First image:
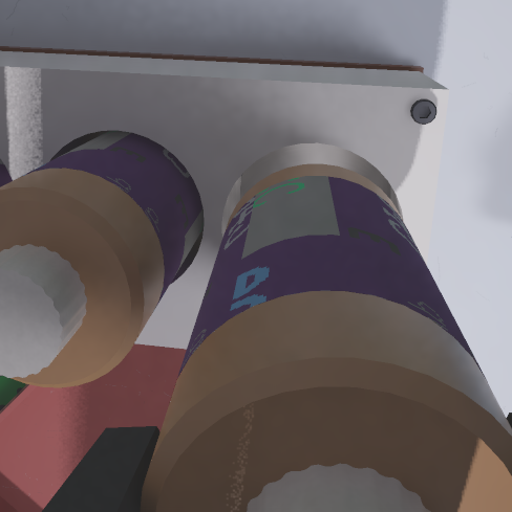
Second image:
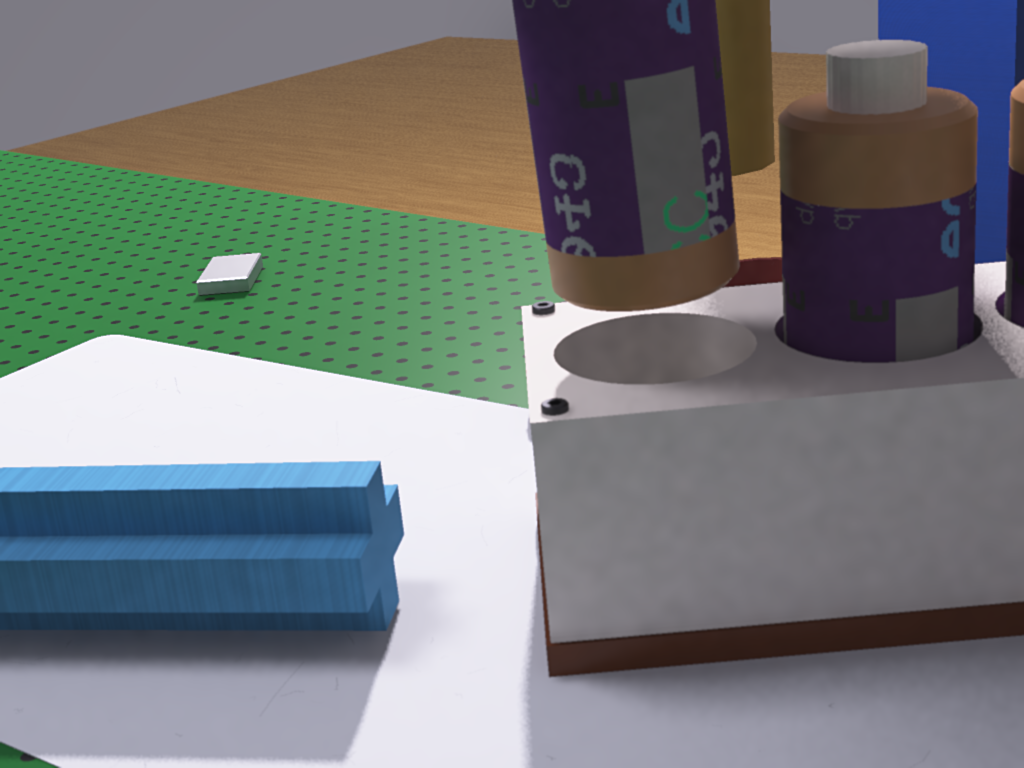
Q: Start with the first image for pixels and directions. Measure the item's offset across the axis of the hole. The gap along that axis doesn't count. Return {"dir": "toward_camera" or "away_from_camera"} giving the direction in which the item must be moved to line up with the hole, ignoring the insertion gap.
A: {"dir": "away_from_camera"}
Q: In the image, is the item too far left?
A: No
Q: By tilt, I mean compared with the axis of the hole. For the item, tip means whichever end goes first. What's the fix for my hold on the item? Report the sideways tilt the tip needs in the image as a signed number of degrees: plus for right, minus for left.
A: 3°
